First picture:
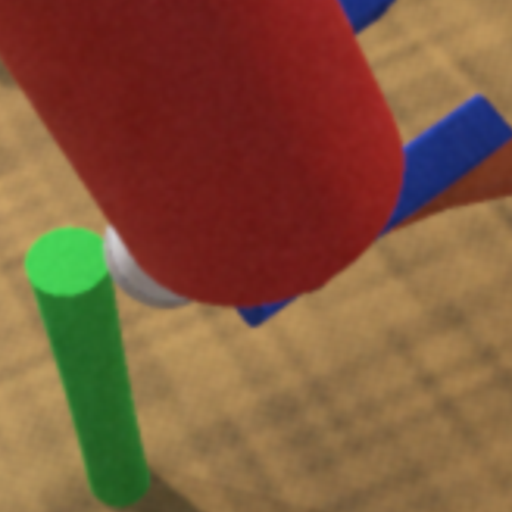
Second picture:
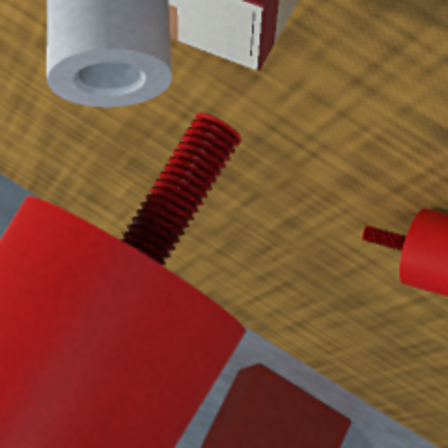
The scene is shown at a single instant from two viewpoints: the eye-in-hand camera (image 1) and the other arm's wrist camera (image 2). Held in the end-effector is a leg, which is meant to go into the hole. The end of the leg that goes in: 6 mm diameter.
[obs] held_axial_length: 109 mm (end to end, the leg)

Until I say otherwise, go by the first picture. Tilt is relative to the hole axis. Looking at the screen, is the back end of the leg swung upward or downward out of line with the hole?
upward
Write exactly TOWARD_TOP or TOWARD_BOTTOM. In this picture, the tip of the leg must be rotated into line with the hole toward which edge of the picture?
TOWARD_TOP
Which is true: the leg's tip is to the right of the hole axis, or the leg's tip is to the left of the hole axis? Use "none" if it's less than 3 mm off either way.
right
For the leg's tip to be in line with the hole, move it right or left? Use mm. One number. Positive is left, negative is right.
8.0
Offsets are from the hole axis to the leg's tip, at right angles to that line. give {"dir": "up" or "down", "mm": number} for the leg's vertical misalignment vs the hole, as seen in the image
{"dir": "down", "mm": 8.9}
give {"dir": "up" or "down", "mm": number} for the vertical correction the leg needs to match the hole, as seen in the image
{"dir": "up", "mm": 8.9}
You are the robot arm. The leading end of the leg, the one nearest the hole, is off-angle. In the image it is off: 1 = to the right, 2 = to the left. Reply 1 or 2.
1
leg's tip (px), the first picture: x=306, y=269
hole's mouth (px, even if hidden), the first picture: x=207, y=199
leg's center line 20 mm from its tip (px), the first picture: x=247, y=165
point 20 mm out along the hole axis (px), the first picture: x=253, y=145
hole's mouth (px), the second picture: x=109, y=79
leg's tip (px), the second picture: x=219, y=126
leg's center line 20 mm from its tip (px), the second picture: x=124, y=281
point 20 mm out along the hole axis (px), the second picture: x=112, y=248
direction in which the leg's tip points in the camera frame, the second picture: [0.53, -0.84, 0.11]
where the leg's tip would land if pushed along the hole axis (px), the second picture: x=216, y=74
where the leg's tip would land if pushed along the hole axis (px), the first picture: x=289, y=282
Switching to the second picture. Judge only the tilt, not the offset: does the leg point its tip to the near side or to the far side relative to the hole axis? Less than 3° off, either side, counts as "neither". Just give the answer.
near side
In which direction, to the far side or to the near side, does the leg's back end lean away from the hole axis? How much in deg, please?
10° to the far side
